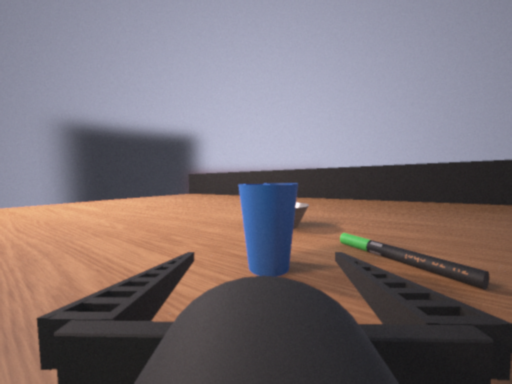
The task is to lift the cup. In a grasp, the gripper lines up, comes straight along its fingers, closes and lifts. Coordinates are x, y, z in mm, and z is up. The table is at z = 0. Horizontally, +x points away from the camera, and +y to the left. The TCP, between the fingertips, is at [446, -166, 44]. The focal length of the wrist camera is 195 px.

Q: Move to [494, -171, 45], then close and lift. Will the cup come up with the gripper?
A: No
